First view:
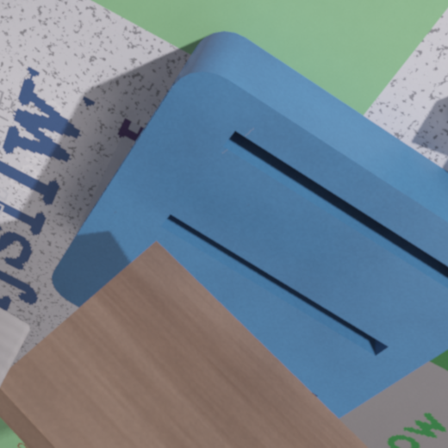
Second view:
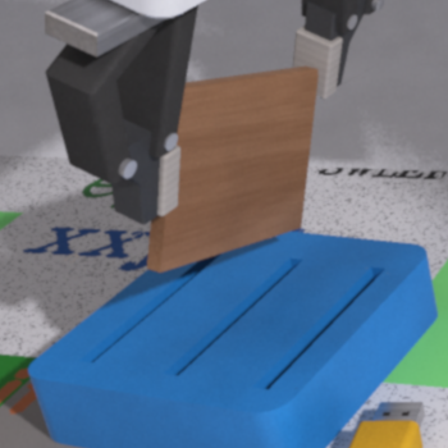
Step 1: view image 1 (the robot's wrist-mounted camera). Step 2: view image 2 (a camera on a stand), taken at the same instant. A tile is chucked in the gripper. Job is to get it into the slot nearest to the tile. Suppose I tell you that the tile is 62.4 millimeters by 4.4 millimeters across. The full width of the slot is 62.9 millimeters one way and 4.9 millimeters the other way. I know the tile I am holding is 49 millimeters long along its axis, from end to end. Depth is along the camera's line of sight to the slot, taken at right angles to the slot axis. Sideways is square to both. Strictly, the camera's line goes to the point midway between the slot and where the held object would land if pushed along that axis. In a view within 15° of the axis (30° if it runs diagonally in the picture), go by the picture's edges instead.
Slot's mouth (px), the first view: [276, 287]
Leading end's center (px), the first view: [258, 351]
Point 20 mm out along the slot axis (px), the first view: [266, 358]
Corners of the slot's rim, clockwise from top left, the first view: [170, 214], [388, 346], [375, 355], [160, 226]
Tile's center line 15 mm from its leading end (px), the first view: [234, 397]
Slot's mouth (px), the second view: [237, 313]
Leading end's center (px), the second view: [229, 247]
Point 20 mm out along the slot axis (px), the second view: [222, 252]
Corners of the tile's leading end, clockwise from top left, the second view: [146, 269], [289, 224], [301, 228], [160, 273]
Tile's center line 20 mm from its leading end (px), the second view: [236, 178]
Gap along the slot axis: 20.2 mm
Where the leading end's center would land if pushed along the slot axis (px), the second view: [245, 308]
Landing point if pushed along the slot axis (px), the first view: [269, 280]

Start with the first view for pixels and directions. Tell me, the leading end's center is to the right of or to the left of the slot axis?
Left

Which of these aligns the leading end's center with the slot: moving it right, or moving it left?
Right

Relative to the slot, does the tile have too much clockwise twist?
Yes.

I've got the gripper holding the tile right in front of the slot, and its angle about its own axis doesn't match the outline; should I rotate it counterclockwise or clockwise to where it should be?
Rotate it 3° counterclockwise.

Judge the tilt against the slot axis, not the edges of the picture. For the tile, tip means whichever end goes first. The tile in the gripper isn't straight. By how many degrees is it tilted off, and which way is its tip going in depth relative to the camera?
17°, tip away from the camera

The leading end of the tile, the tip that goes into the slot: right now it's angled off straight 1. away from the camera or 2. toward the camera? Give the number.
1

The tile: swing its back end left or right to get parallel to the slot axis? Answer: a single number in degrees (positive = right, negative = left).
11

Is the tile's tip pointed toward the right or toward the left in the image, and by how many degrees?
Toward the right, 11°

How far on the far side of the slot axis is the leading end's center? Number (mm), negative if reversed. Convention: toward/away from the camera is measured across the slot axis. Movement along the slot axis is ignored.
-1.9

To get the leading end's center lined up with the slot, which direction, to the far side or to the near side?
Far side

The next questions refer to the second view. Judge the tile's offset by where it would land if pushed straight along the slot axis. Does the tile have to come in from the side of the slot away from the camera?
Yes

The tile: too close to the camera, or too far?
Too far
